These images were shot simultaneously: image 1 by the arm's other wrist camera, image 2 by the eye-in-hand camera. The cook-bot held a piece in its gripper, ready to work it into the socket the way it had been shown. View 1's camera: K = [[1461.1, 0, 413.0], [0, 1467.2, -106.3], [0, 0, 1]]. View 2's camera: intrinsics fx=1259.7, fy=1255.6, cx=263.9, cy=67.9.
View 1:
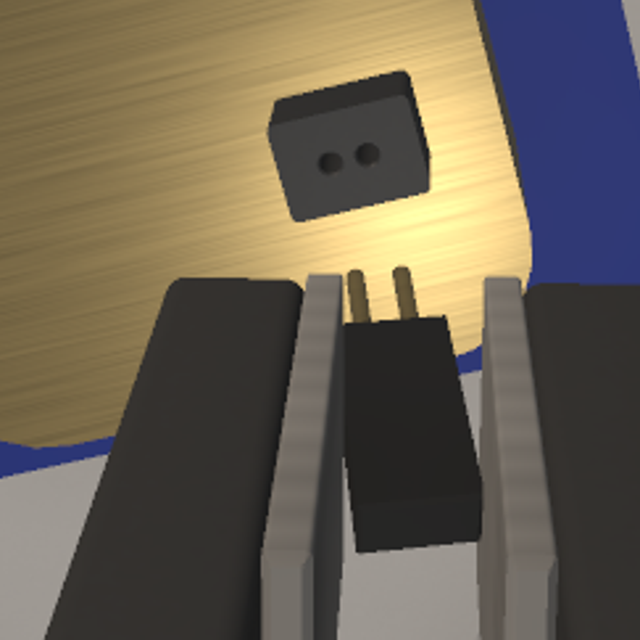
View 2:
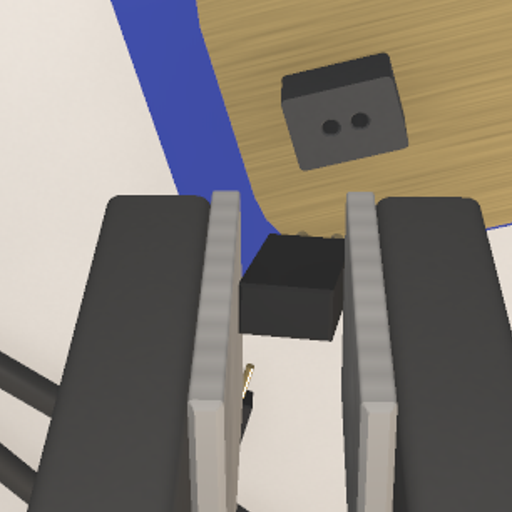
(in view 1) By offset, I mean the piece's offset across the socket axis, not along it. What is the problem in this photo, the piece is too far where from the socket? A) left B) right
B

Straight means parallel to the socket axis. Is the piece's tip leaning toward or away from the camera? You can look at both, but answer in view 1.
It's leaning toward the camera.

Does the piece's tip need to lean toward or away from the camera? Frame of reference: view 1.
It needs to lean away from the camera.

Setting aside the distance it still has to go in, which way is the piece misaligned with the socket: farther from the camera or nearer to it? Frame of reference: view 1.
Nearer

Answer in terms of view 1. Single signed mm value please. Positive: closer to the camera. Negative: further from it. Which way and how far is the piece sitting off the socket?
1.1

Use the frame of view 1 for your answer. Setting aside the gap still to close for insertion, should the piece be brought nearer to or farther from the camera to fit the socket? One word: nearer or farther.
farther

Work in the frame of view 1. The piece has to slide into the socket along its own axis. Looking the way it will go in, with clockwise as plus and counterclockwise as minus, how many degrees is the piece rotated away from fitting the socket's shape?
+15°

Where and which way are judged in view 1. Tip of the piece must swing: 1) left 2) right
2
